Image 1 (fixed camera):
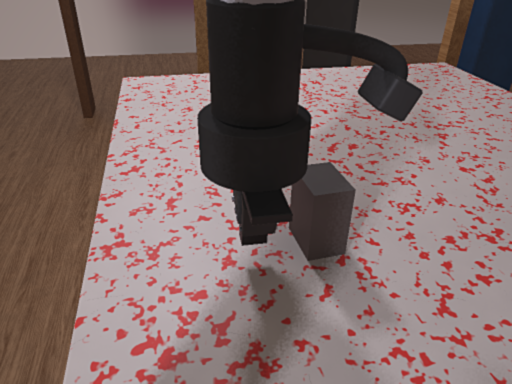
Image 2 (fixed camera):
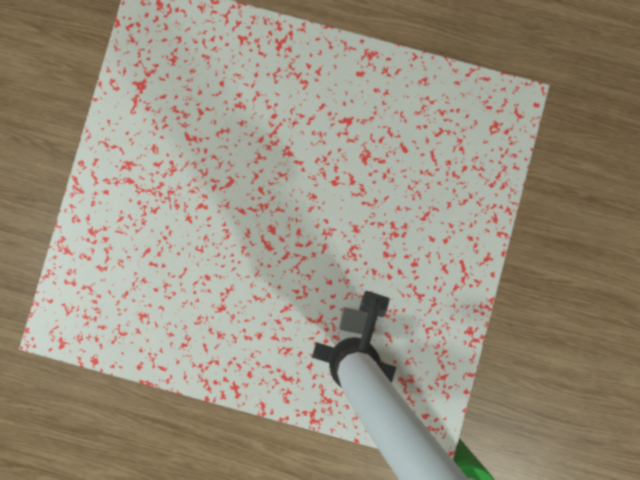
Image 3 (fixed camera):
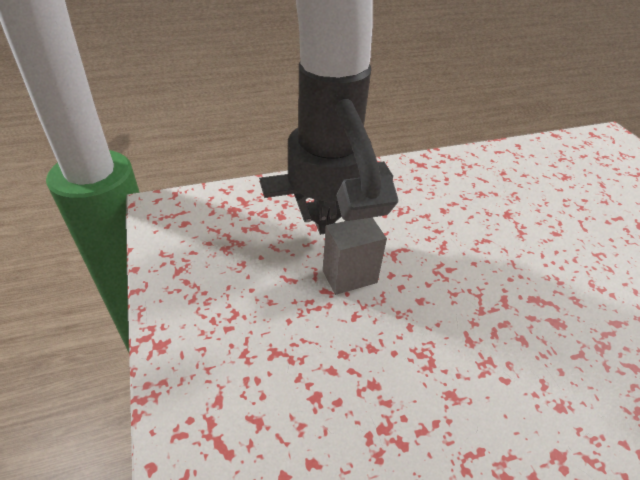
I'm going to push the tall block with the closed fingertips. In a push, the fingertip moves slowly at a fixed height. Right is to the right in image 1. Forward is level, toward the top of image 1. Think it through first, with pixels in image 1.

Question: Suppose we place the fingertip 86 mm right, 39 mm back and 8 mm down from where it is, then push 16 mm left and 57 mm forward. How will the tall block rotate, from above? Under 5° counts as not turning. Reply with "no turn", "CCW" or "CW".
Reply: Center of mass: [319, 210]
Path: [374, 283] to [338, 233]
Looking along the push, its line passes 16 mm right of the center of mass.
Pushing on the right turns it counterclockwise.
Answer: CCW
